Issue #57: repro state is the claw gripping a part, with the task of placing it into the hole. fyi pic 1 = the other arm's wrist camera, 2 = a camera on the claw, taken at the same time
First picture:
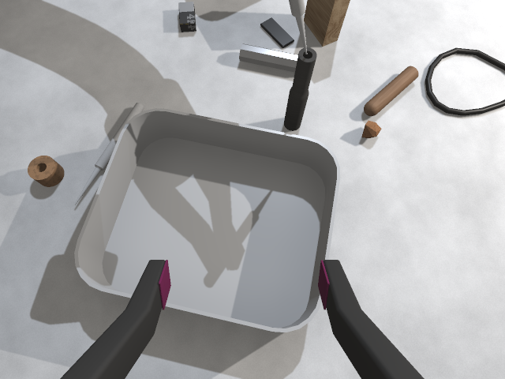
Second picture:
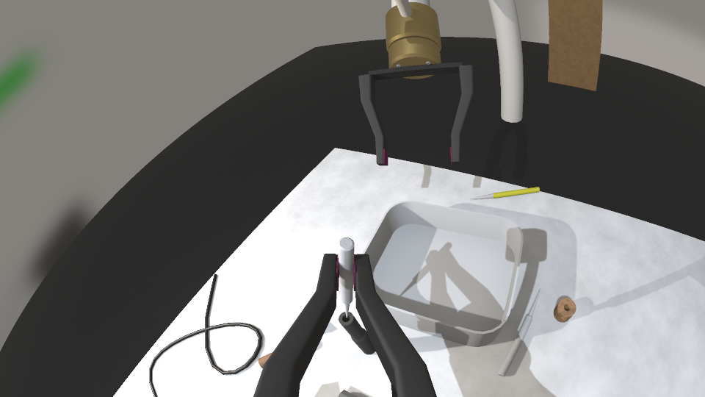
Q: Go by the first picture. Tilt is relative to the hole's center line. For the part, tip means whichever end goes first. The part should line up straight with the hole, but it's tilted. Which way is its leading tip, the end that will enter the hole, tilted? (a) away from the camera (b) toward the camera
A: a
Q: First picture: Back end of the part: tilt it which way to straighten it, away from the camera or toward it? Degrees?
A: Away from the camera, 5°
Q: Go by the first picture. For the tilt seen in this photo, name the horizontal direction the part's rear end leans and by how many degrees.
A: Left, 15°
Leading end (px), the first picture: [306, 53]
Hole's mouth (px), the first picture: [307, 54]
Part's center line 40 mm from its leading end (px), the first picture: [298, 10]
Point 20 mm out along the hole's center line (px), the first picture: [312, 33]
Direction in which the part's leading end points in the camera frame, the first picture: [0.26, 0.32, 0.91]
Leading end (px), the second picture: [347, 316]
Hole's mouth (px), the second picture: [346, 318]
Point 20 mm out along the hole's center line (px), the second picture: [339, 309]
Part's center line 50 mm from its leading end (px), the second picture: [346, 293]
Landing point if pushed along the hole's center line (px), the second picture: [347, 317]
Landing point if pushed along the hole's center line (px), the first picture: [306, 55]
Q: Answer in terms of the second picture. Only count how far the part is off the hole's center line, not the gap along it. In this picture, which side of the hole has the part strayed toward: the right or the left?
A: It has strayed toward the right.
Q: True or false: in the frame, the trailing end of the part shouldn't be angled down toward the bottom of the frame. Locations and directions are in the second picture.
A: True
